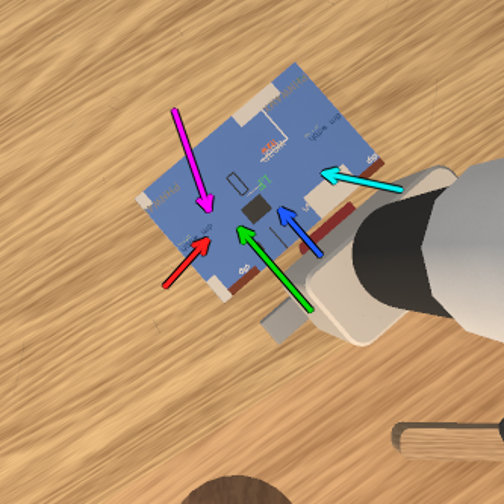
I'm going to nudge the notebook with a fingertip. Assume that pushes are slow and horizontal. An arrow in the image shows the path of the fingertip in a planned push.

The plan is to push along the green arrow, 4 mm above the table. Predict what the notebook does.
It slides, and turns clockwise by about 15° (seen from above).
